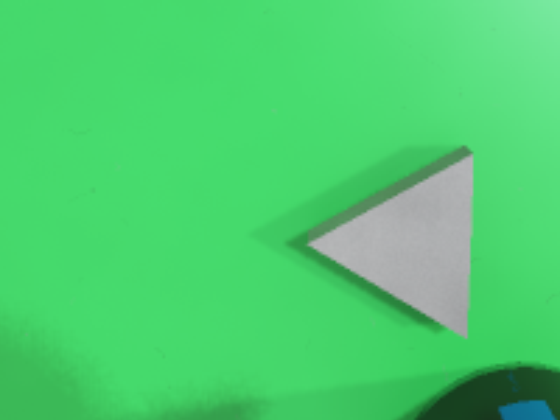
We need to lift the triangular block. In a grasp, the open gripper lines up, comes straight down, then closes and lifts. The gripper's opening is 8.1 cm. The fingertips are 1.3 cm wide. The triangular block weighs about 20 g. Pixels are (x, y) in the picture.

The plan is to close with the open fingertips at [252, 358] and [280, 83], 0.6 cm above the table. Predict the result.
The fingers miss it, and close on air.
